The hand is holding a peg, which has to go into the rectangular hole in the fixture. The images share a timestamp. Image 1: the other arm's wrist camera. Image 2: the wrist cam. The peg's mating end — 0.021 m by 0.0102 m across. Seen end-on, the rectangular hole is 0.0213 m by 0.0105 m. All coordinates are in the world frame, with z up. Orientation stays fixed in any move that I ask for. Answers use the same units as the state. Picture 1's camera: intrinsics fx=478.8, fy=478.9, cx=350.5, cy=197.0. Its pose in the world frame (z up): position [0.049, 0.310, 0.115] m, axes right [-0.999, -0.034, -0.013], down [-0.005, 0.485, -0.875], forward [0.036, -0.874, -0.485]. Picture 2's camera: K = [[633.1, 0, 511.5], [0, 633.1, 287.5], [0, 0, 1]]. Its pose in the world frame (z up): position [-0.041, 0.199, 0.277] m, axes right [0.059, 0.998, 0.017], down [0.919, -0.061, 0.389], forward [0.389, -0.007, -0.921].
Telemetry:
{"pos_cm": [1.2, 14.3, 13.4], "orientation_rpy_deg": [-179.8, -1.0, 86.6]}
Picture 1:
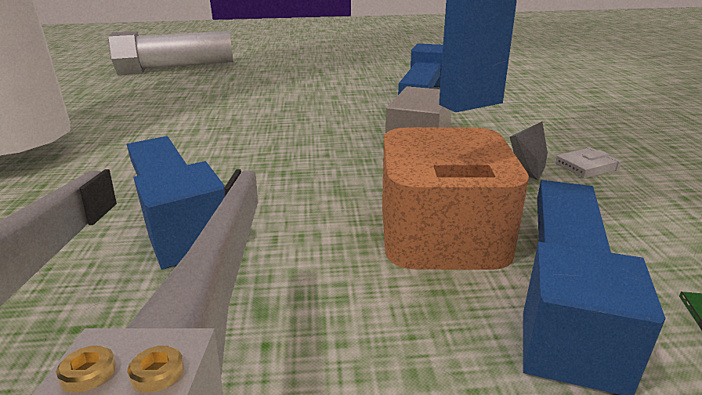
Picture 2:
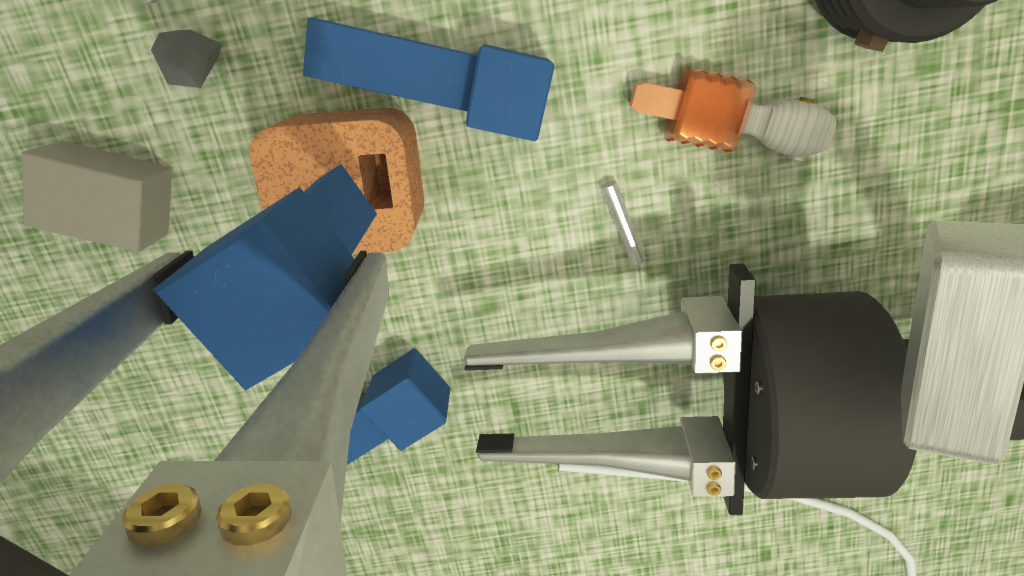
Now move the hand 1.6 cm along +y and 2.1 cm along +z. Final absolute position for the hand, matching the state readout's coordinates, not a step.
[1.2, 15.9, 15.5]
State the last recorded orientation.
[-179.8, -1.0, 86.6]
